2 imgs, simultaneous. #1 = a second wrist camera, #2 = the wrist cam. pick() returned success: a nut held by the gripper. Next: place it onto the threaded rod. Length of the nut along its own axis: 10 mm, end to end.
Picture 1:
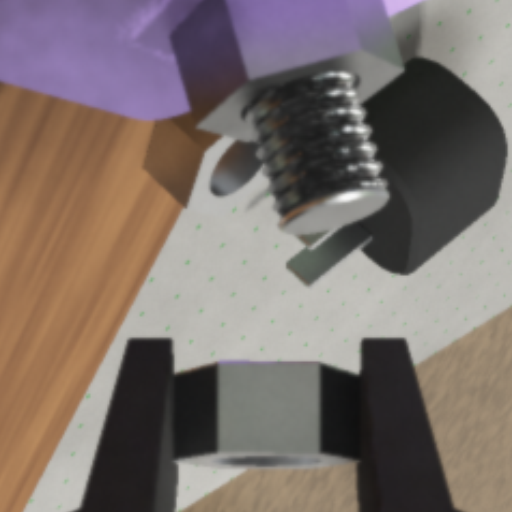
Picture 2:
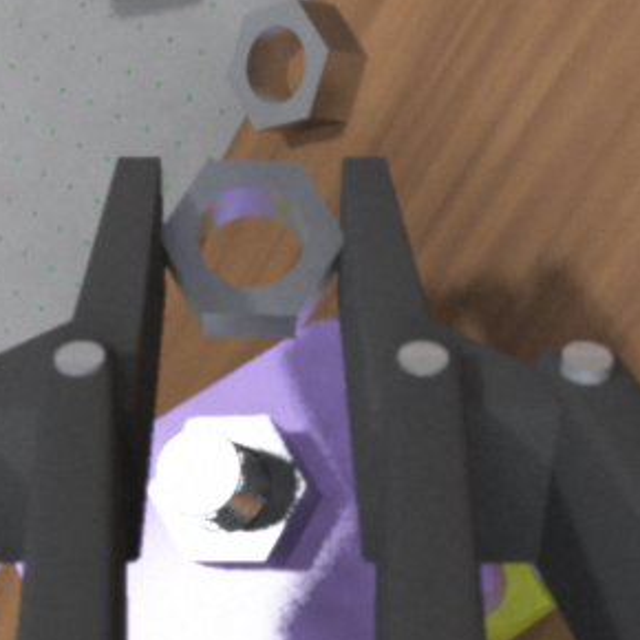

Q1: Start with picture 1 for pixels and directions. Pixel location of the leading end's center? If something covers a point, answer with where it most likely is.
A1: (266, 373)
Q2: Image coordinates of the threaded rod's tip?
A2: (335, 215)
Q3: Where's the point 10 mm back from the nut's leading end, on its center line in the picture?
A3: (266, 459)
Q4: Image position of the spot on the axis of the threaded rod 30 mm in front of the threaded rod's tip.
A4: (420, 501)
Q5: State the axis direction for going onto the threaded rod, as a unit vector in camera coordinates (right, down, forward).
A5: [-0.28, -0.96, 0.09]
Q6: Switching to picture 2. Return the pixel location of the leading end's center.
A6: (251, 263)
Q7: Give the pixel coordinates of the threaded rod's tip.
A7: (197, 471)
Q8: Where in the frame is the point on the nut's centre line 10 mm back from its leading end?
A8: (251, 236)
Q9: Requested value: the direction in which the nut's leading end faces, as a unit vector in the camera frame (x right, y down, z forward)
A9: [0.00, 0.32, 0.95]
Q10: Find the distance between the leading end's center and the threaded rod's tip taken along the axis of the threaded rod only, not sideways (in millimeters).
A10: 10.2
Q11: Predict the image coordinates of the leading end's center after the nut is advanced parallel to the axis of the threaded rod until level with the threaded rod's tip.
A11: (273, 287)
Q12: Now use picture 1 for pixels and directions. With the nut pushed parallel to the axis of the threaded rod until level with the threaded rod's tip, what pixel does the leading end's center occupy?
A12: (242, 290)
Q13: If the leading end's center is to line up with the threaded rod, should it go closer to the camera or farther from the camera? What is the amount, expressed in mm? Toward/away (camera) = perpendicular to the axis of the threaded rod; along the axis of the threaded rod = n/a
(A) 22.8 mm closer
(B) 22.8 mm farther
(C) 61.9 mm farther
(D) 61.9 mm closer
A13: A
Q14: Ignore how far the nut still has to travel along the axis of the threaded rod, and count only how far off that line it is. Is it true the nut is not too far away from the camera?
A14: No
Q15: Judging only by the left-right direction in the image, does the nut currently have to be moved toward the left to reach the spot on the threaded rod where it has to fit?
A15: No
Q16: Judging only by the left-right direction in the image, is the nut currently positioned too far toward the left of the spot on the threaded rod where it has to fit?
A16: Yes
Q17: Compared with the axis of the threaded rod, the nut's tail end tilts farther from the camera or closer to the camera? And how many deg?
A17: 1° closer
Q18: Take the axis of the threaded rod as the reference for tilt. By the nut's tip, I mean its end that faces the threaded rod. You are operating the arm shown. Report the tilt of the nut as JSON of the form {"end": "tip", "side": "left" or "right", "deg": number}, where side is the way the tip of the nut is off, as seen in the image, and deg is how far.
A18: {"end": "tip", "side": "right", "deg": 16}
